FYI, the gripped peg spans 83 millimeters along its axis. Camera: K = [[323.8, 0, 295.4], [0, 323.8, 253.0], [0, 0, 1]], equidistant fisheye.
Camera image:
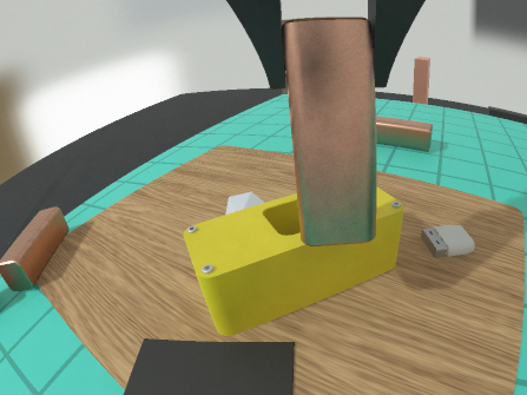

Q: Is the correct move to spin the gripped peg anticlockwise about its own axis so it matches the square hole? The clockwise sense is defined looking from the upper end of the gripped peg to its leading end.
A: yes

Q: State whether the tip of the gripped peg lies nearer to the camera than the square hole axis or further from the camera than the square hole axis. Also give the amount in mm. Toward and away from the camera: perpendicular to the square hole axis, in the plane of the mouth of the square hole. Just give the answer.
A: nearer, 32.6 mm

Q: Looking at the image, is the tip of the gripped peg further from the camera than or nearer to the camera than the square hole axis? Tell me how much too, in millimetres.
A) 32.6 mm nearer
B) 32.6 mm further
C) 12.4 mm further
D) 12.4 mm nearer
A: A

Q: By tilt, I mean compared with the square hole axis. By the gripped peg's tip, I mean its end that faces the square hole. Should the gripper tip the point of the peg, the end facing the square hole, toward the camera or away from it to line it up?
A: Away from it

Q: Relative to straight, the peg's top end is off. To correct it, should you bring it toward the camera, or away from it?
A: toward

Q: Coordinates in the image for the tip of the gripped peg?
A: (336, 229)

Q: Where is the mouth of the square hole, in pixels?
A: (297, 214)

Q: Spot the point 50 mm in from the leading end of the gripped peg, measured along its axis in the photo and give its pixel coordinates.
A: (330, 109)

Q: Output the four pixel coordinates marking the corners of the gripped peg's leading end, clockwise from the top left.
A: (303, 219), (362, 215), (374, 242), (304, 247)

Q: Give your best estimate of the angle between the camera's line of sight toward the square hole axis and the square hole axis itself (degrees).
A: 59°

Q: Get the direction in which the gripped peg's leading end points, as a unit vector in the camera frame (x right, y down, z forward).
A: [0.08, 0.87, 0.49]

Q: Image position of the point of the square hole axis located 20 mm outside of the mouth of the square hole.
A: (294, 180)

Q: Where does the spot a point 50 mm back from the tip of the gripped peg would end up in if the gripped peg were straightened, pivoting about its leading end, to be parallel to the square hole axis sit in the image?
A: (335, 112)

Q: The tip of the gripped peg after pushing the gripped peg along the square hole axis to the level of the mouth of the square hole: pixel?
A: (336, 251)

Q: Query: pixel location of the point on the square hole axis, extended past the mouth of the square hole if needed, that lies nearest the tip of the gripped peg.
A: (295, 195)
